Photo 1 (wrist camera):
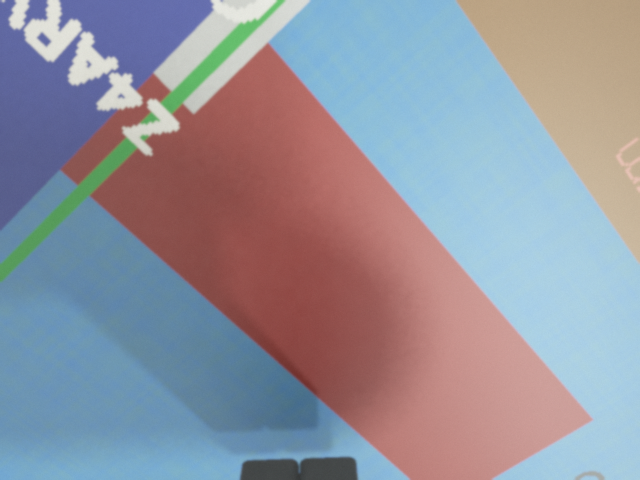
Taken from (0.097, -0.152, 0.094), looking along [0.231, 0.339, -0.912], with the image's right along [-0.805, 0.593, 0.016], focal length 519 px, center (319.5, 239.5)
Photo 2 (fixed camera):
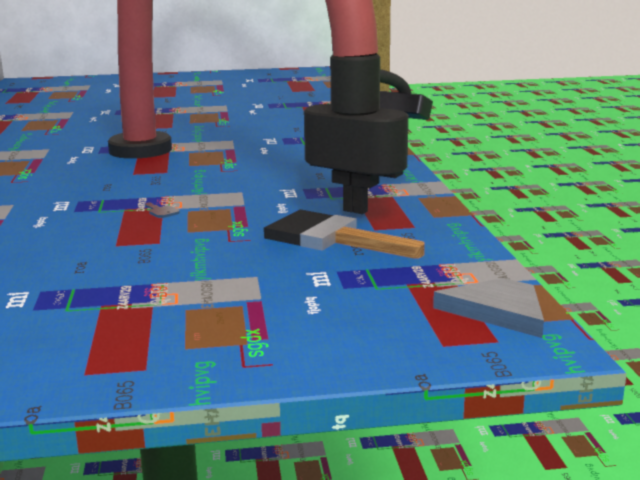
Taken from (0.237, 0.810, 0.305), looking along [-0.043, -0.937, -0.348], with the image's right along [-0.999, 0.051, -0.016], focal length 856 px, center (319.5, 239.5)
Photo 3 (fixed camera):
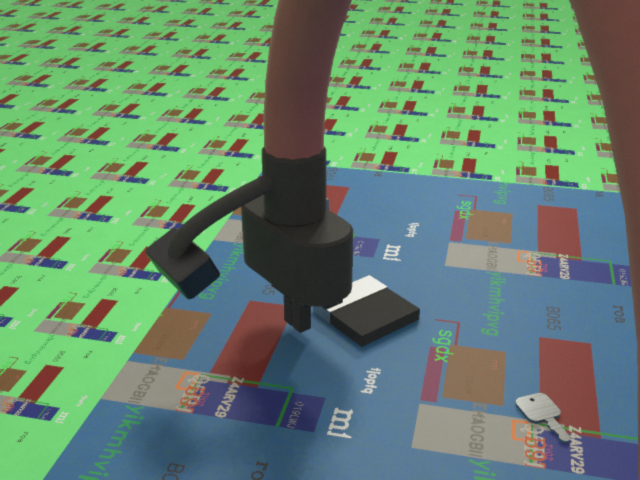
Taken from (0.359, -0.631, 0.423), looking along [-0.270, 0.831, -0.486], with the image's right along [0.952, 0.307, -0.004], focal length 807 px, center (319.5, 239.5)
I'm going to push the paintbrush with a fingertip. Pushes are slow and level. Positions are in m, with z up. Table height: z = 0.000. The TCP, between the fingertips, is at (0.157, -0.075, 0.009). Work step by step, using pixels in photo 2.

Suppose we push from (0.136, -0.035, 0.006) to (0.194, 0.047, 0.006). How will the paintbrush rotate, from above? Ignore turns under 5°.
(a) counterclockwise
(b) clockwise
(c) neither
Center of mass: (331, 232)
Path: (378, 225) to (328, 255)
Looking along the push, its line passes 0.030 m left of the center of mass.
Pushing on the left turns it clockwise.
Answer: b
